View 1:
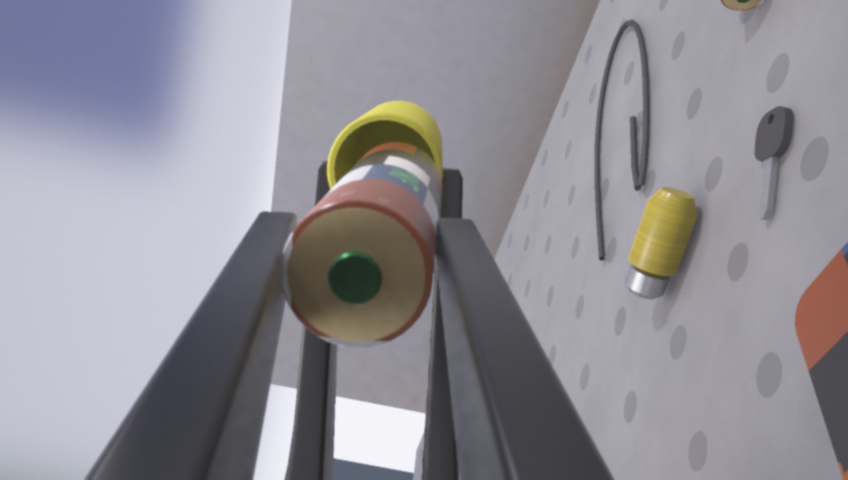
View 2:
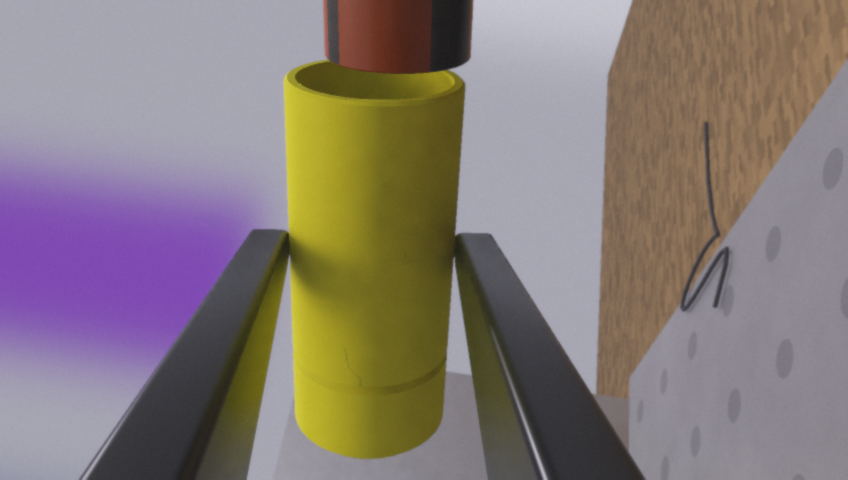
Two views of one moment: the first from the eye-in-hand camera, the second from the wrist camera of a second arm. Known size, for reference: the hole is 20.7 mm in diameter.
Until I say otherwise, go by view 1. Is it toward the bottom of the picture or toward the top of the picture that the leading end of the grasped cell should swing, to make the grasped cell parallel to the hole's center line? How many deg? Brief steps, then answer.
Leading end at (396, 187)
50 mm back along its center line: (369, 246)
If it were straight, that would be at (377, 243)
The difference has a component of 3.0 px toward the bottom of the picture
At about 7.1 px/mm, that's 3.0 / 7.1 = 0.4 mm
Its back end leans asin(0.4 / 50) = 0° that way
Answer: 0°

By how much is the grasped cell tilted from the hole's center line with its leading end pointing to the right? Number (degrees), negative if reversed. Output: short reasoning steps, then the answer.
Leading end at (396, 187)
50 mm back along its center line: (369, 246)
If it were straight, that would be at (377, 243)
The difference has a component of 7.5 px to the left
At about 7.27 px/mm, that's 7.5 / 7.27 = 1.0 mm
Its back end leans asin(1.0 / 50) = 1° that way, so its leading end points to the right
Answer: 1

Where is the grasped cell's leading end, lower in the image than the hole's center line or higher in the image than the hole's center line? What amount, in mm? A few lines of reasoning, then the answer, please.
Leading end at (396, 187), hole at (384, 171)
Gap along the axis ≈ 3.4 mm
Pushed straight in, it lands at (397, 185)
Its miss has a component of 14.0 px toward the bottom of the picture
Scale that way ≈ 4.88 px/mm
Offset = 14.0 / 4.88 = 2.9 mm
Answer: Lower, 2.9 mm

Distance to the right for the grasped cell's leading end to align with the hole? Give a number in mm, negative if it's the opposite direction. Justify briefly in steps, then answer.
Leading end at (396, 187), hole at (384, 171)
Gap along the axis ≈ 3.4 mm
Pushed straight in, it lands at (397, 185)
Its miss has a component of 12.7 px to the right
Scale that way ≈ 4.91 px/mm
Offset = 12.7 / 4.91 = 2.6 mm
Answer: -2.6

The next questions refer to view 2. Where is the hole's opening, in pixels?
(375, 77)

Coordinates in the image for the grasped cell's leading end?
(397, 57)

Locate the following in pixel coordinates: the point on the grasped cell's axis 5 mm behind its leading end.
(398, 16)

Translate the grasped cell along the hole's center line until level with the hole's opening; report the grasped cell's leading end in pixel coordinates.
(397, 83)

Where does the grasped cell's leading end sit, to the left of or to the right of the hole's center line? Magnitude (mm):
Right, 2.8 mm

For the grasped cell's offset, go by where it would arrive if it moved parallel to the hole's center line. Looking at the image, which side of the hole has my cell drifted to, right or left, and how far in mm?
Right, 2.8 mm
